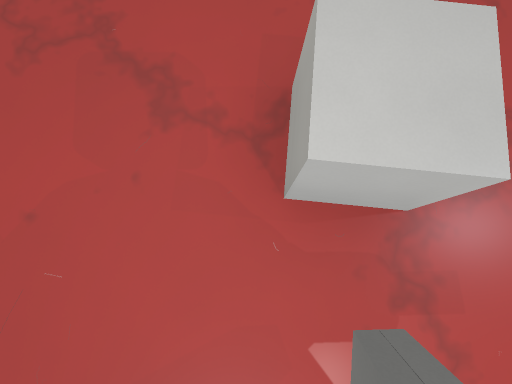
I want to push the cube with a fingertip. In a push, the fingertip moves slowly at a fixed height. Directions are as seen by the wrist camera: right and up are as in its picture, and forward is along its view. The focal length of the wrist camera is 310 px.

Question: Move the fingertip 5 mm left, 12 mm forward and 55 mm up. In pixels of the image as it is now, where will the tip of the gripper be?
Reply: (344, 161)

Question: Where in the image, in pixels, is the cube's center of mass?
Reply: (370, 119)

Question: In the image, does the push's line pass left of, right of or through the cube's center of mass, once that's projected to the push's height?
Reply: Left of it

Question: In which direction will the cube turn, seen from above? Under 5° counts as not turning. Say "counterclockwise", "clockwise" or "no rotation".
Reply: clockwise
